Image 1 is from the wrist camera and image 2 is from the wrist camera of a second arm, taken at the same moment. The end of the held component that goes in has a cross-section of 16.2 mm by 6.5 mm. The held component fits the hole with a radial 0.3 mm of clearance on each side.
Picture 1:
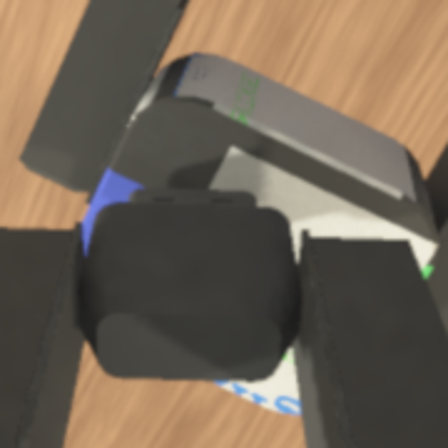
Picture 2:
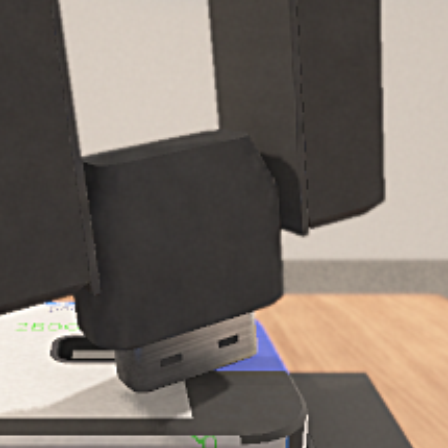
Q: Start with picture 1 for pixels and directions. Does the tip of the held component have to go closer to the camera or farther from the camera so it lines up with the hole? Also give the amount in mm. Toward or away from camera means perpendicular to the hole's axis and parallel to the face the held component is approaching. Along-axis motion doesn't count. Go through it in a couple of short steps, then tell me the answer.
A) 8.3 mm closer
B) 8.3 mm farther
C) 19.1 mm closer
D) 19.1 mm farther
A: Picture 1: leading end at x=192, y=210, hole at x=221, y=270
Picture 2: leading end at x=188, y=363, hole at x=124, y=348
Let g be the gap along the axis, d the offset away from picture 1's camera, and s the offset to the right in picture 1
s ≈ -5.4 mm
In picture 1 it looks -6.3 mm out along the axis: 0.57 g + 0.82 d + 0.03 s = -6.3
In picture 2 it looks -1.6 mm out along the axis: 0.91 g + 0.39 d - 0.1 s = -1.6
Solving: g = 1.2 mm, d = -8.3 mm
Final answer: B
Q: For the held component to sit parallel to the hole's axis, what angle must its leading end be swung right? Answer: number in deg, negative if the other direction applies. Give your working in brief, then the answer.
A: Leading end at x=192, y=210
20 mm back along its center line: x=189, y=313
If it were straight, that would be at x=163, y=309
The difference has a component of 26.2 px right
At about 9.76 px/mm, that's 26.2 / 9.76 = 2.7 mm
Its rear end leans asin(2.7 / 20) = 8° that way, so its leading end points left
Final answer: +8
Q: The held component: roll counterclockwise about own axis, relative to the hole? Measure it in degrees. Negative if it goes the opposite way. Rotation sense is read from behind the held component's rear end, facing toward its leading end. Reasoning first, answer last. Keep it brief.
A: Across its leading end, its midline runs from x=128, y=208 to x=257, y=212
Matched to the hole, that would run from x=133, y=186 to x=251, y=234
So it's rolled about 23° counterclockwise
Final answer: +23
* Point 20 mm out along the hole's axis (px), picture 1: x=199, y=377
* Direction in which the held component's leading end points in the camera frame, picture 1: [0.01, -0.35, 0.94]
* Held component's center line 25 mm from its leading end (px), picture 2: x=164, y=148
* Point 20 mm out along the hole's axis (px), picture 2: x=125, y=190
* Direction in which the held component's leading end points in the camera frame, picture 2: [0.13, 0.95, 0.27]
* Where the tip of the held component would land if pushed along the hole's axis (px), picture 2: x=188, y=373
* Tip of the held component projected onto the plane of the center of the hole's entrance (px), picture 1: x=194, y=205
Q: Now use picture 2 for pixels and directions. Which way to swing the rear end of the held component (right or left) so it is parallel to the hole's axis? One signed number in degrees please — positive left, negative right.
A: -7
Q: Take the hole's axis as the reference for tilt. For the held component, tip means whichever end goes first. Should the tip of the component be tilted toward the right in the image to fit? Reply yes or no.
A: no
